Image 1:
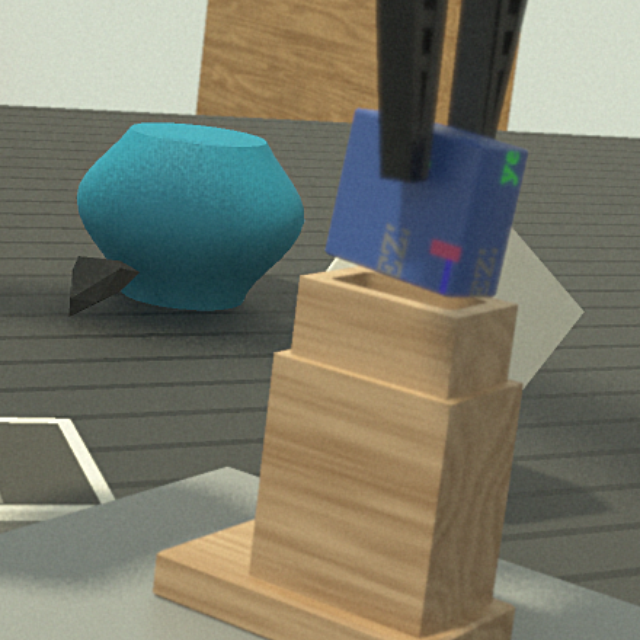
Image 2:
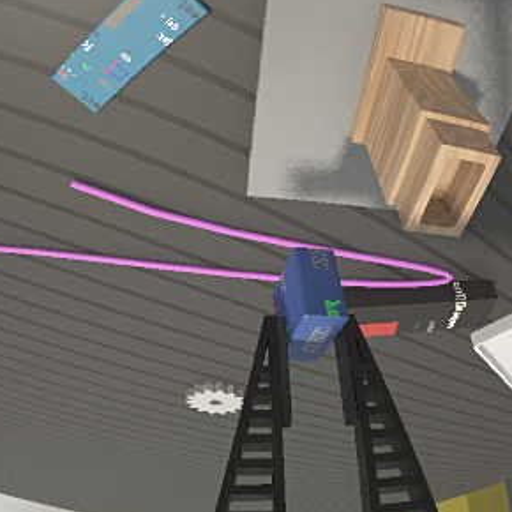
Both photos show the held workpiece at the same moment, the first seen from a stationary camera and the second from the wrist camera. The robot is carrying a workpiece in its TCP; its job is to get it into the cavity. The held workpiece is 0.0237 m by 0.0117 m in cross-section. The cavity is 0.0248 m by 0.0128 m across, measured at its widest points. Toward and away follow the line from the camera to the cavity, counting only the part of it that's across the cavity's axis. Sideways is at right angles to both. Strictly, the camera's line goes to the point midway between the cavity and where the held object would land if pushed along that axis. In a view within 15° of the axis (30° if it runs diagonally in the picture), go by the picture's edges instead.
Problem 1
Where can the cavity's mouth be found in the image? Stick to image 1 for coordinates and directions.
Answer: [409, 290]
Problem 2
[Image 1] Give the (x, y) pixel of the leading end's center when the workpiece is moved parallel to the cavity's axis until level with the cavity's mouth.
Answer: [398, 358]
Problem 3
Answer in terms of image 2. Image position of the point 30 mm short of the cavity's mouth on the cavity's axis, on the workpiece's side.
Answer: [487, 276]
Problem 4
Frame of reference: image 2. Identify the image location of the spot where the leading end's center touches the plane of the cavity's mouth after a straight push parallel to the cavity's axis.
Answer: [298, 243]
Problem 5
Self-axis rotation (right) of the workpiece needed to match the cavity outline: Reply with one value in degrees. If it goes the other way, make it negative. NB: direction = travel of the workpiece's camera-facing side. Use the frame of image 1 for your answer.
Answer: 6
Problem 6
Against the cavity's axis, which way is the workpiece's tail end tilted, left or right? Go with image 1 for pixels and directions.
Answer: Right
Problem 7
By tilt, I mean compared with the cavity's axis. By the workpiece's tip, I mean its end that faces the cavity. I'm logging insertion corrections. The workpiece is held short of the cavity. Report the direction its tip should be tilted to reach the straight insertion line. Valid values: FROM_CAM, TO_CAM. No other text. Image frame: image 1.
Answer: FROM_CAM
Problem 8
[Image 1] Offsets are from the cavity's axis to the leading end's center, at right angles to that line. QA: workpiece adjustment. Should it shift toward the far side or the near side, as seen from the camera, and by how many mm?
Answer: Far side, 47.9 mm
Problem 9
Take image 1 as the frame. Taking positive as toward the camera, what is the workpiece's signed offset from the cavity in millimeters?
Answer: +47.9 mm
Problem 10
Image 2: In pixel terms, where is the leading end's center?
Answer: [301, 274]
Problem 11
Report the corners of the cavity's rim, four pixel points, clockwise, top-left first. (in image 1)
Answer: [327, 278], [370, 270], [491, 302], [450, 311]
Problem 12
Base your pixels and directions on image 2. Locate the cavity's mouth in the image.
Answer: [452, 195]
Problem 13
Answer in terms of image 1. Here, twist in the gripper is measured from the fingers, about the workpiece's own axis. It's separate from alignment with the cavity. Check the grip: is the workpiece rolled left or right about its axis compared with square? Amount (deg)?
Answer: Left, 11°
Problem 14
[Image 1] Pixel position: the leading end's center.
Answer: [409, 275]
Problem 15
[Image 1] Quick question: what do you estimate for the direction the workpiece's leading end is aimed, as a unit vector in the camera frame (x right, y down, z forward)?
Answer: [-0.22, 0.96, 0.15]
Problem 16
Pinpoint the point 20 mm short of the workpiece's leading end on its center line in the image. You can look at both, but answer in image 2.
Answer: [311, 336]
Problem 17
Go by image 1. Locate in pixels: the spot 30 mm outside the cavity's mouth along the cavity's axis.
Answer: [432, 114]
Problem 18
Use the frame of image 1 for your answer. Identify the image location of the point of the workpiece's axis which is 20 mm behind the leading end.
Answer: [439, 137]
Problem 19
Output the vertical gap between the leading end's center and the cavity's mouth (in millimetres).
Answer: 12.3 mm
